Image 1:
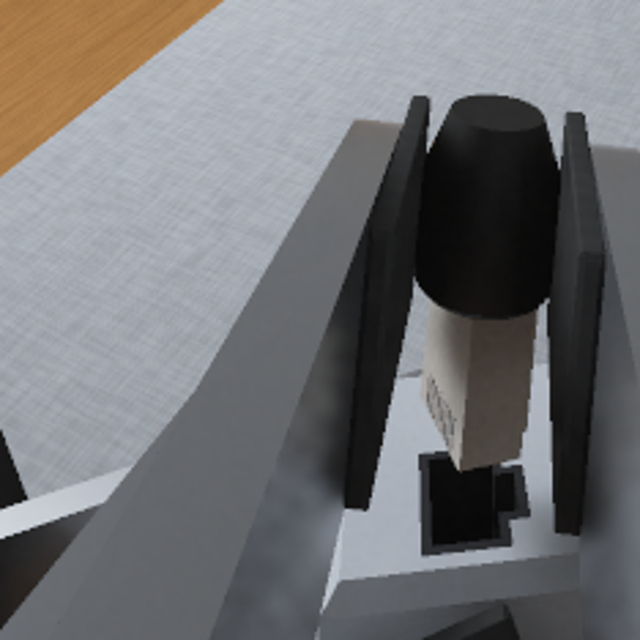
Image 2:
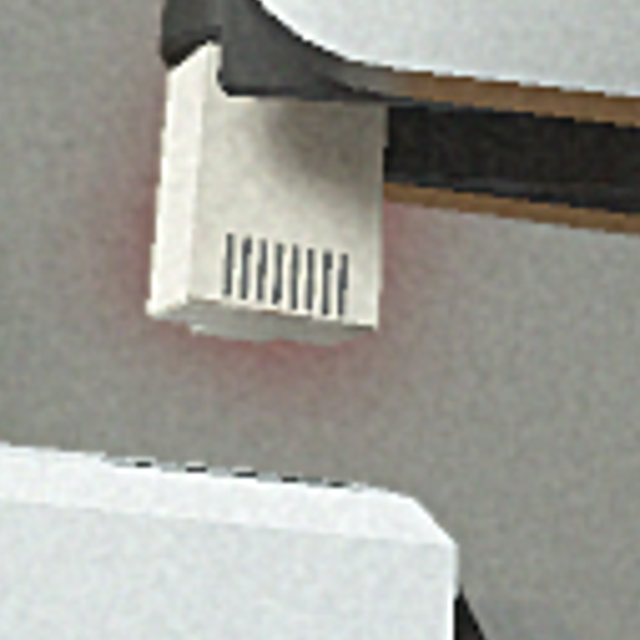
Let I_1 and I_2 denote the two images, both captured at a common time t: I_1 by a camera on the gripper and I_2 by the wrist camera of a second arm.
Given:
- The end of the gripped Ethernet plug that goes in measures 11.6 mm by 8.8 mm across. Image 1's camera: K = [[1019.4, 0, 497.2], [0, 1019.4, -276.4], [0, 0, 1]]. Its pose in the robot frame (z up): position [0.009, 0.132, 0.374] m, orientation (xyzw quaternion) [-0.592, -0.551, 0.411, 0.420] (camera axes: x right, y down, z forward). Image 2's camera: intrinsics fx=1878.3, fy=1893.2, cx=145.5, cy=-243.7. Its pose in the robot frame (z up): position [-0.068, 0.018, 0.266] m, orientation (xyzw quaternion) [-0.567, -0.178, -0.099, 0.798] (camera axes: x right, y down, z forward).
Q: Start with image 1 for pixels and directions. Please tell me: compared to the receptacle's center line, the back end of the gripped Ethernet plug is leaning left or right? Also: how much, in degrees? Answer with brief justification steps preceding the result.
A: Tip at (468, 427)
30 mm back along its center line: (495, 136)
If it were straight, that would be at (456, 137)
The difference has a component of 38.6 px right
At about 9.7 px/mm, that's 38.6 / 9.7 = 4.0 mm
Its back end leans asin(4.0 / 30) = 8° that way, so its tip points left
Answer: Right, 8°

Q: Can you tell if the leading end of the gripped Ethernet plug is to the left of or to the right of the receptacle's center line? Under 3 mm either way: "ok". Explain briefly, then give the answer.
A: Tip at (468, 427), receptacle at (463, 497)
Gap along the axis ≈ 8.1 mm
Pushed straight in, it lands at (471, 506)
Its miss has a component of 7.8 px right
Scale that way ≈ 9.67 px/mm
Offset = 7.8 / 9.67 = 0.8 mm
Answer: ok

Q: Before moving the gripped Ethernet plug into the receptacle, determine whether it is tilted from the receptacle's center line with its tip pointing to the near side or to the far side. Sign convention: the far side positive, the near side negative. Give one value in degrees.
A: 0

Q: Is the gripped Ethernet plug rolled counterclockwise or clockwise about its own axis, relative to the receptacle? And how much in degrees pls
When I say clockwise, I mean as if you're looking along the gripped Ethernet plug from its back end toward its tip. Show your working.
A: Across its tip, its midline runs from (428, 435) to (507, 420)
Matched to the receptacle, that would run from (425, 426) to (510, 429)
So it's rolled about 18° counterclockwise
Answer: Counterclockwise, 18°

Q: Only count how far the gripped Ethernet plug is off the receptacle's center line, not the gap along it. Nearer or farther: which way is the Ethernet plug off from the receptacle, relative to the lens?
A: Nearer

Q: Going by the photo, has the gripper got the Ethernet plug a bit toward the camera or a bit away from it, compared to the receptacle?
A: A bit toward the camera, 1.3 mm.
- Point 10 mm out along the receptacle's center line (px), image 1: (459, 401)
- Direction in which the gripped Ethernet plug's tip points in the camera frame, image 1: [-0.09, 1.00, -0.01]
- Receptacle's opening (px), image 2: (227, 473)
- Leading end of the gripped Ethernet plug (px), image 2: (261, 324)
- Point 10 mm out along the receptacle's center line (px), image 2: (241, 287)
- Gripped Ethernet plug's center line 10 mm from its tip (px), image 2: (272, 153)
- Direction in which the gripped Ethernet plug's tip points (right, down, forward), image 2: [-0.09, 0.89, -0.45]
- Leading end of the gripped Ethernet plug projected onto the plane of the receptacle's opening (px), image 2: (250, 475)

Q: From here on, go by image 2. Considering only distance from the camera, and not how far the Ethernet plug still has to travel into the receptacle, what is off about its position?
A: It is too far from the camera

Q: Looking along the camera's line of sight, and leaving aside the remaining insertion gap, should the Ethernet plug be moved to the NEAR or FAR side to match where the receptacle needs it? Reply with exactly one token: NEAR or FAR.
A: NEAR

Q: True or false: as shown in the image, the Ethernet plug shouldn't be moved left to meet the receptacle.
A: False

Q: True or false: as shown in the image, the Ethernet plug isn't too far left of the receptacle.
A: True
